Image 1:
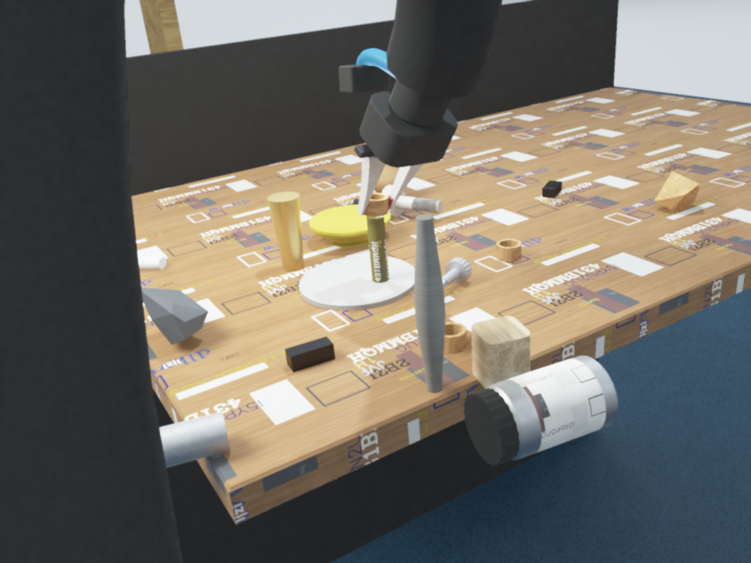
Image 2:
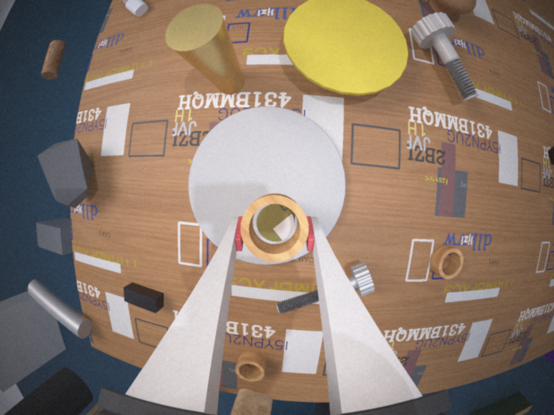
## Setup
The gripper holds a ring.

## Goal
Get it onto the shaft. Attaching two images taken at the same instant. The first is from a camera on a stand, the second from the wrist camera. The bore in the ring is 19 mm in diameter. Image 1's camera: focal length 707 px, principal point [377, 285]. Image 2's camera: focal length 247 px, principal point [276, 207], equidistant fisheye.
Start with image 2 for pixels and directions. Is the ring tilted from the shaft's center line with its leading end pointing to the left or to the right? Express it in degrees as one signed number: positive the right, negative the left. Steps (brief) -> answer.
Leading end at [274, 222]
10 mm back along its center line: [274, 226]
If it were straight, that would be at [272, 225]
The difference has a component of 2.3 px to the right
At about 2.56 px/mm, that's 2.3 / 2.56 = 0.9 mm
Its tail end leans asin(0.9 / 10) = 5° that way, so its leading end points to the left
Answer: -5
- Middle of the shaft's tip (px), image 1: [375, 215]
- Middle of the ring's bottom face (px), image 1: [374, 212]
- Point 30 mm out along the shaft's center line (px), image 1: [372, 185]
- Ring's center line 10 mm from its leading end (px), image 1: [374, 202]
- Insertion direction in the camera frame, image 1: [0.08, 0.90, 0.42]
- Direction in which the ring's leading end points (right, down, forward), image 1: [-0.01, 0.92, 0.40]
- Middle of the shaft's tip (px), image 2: [275, 223]
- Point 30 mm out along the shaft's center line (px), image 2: [266, 235]
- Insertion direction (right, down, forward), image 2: [0.09, -0.07, 0.99]
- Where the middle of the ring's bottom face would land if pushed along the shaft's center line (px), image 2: [275, 221]
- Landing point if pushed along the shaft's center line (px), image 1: [374, 215]
